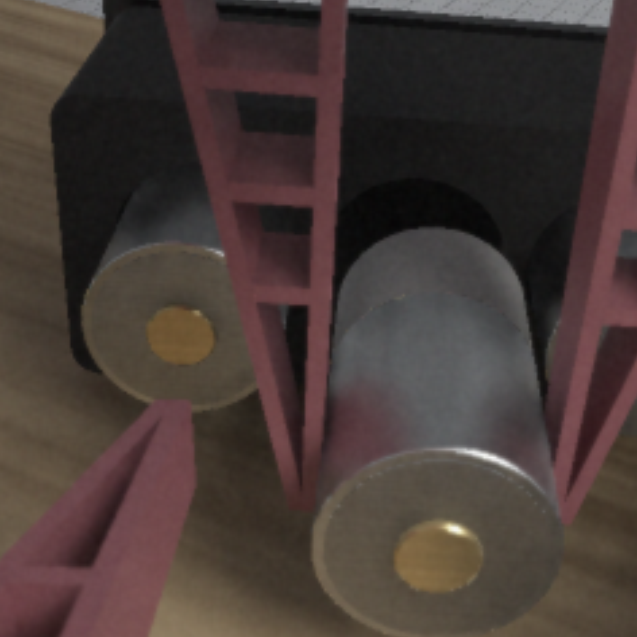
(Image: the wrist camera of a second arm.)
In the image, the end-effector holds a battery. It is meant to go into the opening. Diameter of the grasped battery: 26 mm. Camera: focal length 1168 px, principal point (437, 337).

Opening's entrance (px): (413, 262)
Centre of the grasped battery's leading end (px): (431, 311)
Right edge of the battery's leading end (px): (524, 308)
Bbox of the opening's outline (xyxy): [322, 178, 505, 340]
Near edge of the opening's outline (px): (410, 178)
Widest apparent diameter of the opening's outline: 183 px
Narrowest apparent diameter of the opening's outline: 161 px
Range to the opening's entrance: 17.4 cm
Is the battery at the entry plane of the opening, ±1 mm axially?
No
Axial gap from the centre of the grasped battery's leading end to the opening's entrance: 14 mm
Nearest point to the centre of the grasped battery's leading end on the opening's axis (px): (414, 310)
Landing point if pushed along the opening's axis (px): (429, 263)
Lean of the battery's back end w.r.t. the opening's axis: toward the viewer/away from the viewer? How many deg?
1 deg toward
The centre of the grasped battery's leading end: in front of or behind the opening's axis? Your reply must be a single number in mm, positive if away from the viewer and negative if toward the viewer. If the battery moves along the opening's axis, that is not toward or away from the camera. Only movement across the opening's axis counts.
0
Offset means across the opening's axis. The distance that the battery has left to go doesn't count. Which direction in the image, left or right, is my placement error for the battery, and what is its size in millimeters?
Right, 2 mm
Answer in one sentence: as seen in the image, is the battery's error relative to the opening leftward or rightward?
Its error is rightward.
